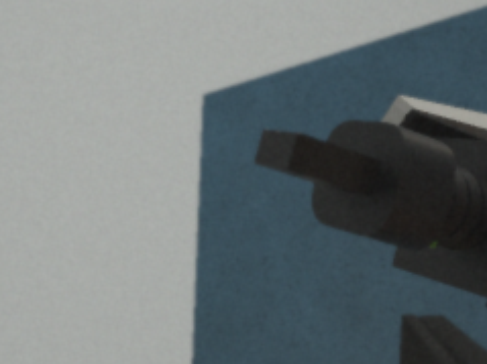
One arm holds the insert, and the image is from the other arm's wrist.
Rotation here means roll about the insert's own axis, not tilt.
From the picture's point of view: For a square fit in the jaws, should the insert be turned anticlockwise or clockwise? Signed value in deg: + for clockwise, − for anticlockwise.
27.2
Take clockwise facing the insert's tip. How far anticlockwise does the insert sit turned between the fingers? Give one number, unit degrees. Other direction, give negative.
27.2
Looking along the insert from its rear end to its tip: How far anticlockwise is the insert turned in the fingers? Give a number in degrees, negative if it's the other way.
-27.2
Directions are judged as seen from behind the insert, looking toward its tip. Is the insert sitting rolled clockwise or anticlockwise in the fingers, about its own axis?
Clockwise
